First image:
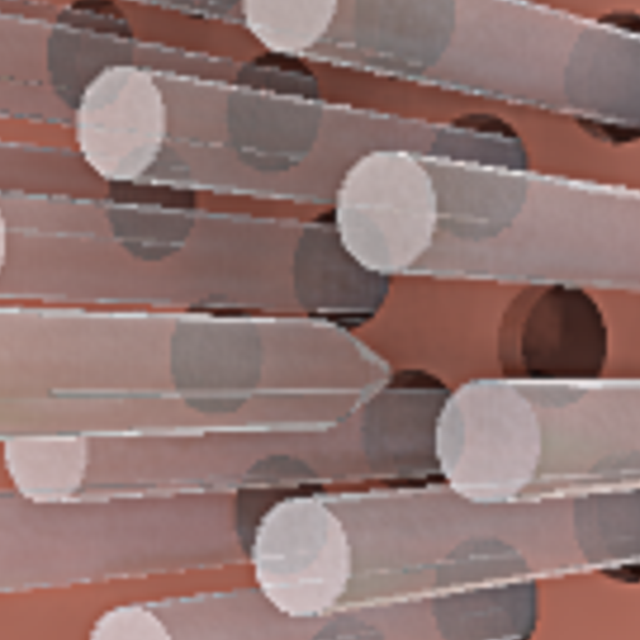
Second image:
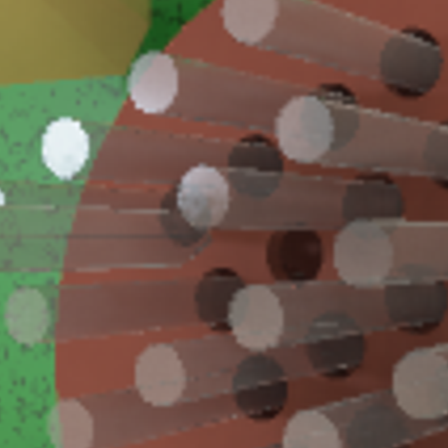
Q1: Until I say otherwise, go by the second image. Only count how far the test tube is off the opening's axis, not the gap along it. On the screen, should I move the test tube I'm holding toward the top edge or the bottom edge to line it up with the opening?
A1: bottom

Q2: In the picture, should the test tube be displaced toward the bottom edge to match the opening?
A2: Yes

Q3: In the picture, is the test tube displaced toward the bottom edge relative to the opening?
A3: No
